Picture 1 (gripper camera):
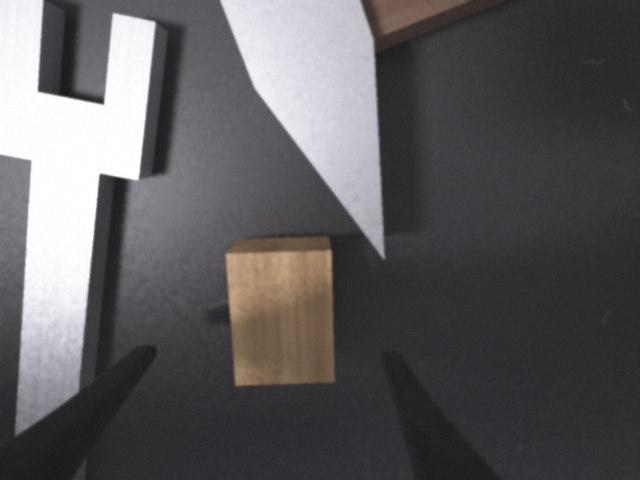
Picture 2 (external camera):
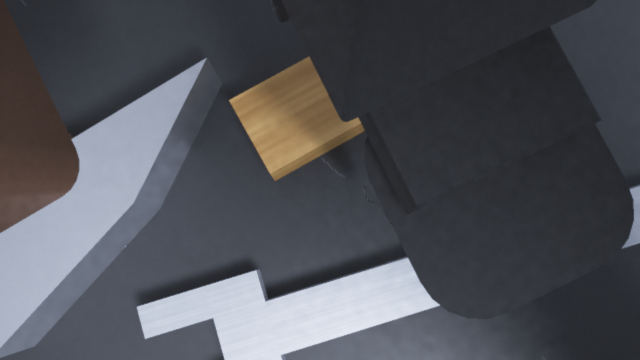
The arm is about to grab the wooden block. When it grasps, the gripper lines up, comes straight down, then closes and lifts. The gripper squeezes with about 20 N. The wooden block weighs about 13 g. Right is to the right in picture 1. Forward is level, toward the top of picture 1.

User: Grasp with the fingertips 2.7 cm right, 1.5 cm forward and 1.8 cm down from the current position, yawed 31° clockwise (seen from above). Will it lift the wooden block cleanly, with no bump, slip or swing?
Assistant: No.
